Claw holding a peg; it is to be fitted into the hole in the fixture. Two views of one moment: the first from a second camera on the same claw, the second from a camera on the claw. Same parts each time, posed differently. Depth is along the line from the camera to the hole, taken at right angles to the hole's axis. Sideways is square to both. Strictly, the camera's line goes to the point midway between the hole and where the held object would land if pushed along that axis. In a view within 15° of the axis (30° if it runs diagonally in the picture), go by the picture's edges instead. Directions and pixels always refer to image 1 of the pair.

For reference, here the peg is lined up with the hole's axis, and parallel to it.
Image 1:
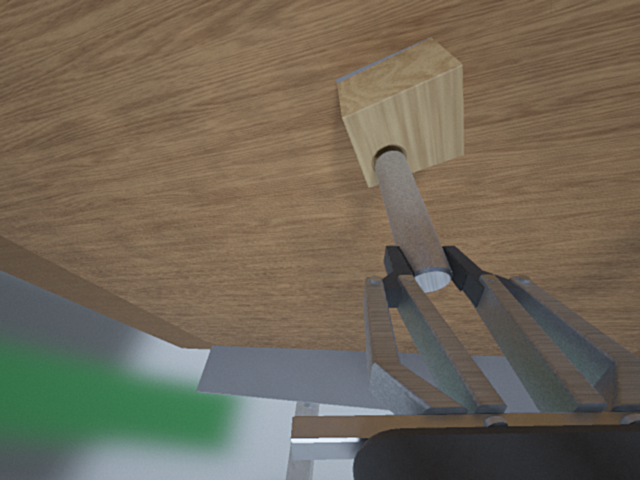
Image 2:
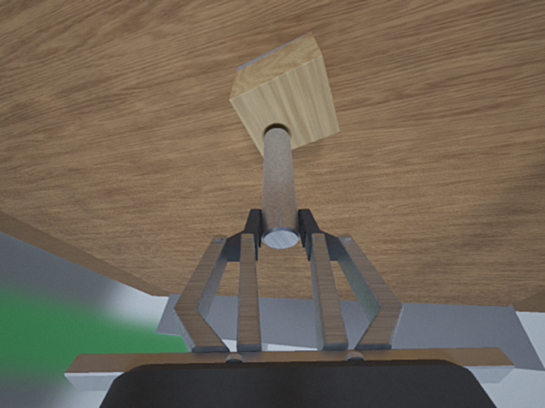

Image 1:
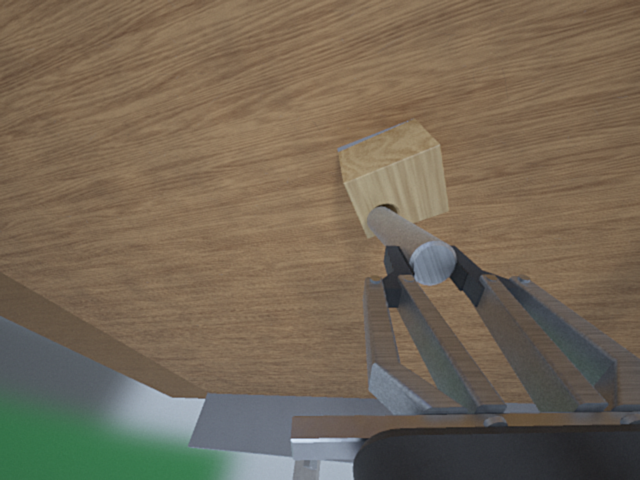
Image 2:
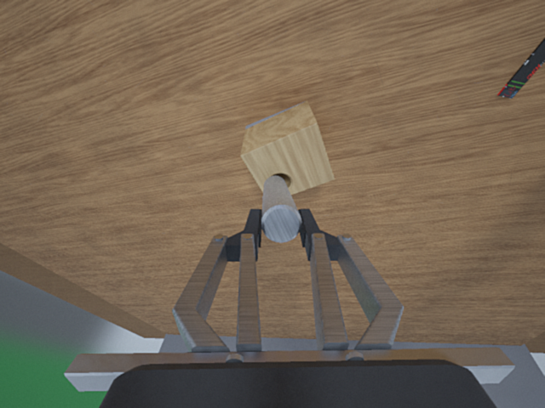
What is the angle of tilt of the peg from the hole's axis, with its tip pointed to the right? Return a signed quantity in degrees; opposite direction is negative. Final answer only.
-10

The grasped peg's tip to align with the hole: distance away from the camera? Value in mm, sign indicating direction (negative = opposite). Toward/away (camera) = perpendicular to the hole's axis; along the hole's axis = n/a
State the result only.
3
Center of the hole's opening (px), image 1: [384, 216]
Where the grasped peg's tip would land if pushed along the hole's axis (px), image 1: [378, 215]
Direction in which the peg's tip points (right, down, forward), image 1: [-0.03, -0.29, 0.96]

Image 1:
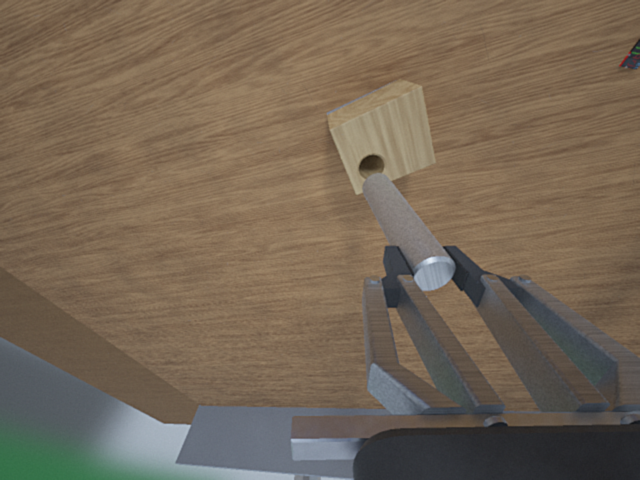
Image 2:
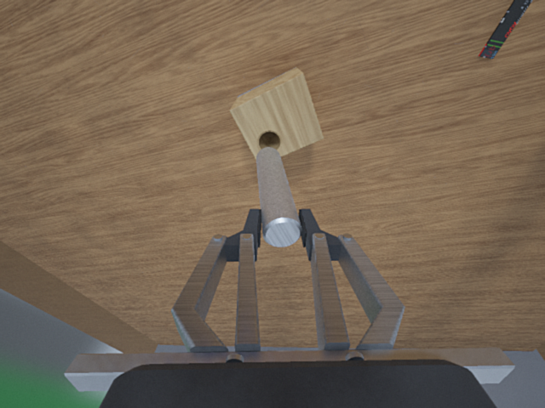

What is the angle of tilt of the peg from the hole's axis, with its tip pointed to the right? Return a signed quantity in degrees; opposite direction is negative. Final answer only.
-4

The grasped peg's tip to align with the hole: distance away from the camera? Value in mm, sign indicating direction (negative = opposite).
-3
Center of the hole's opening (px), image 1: [371, 168]
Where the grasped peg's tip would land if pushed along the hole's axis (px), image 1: [369, 172]
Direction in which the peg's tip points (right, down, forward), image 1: [-0.10, -0.60, 0.80]

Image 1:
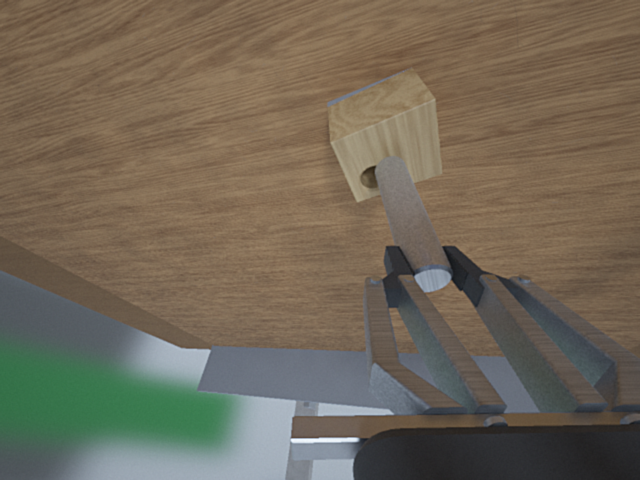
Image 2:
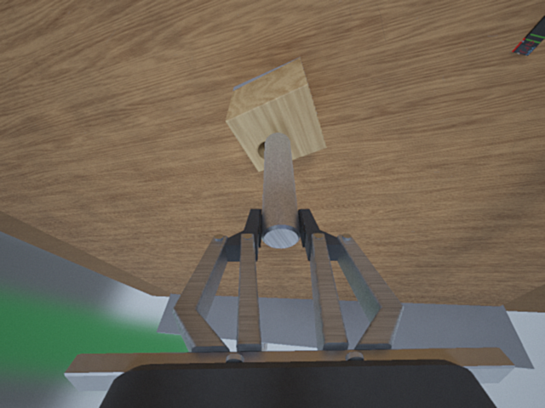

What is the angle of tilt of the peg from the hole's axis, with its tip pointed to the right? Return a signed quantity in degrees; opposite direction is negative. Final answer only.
-1

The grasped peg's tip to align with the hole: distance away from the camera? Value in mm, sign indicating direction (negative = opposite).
13
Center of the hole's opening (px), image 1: [374, 178]
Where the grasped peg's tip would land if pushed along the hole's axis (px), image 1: [387, 161]
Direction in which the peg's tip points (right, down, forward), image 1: [-0.01, -0.73, 0.68]

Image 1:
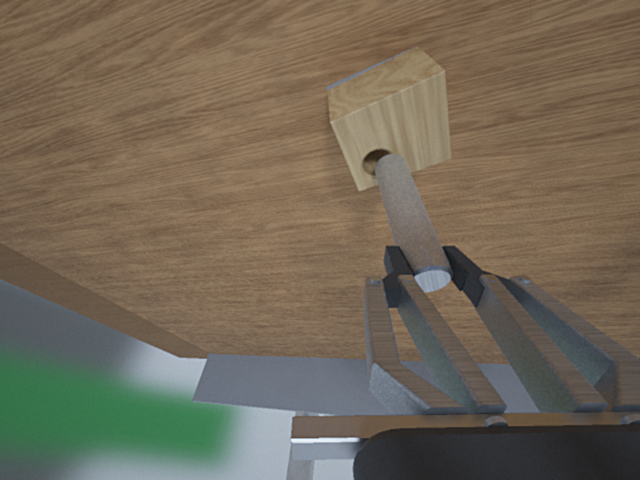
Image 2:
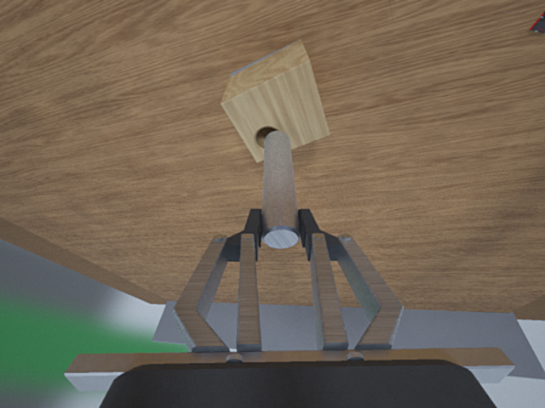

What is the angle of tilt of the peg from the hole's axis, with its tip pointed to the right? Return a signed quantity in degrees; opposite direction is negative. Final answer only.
0
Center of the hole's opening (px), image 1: [377, 164]
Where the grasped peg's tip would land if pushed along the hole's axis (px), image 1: [388, 163]
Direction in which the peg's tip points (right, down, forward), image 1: [-0.01, -0.74, 0.67]
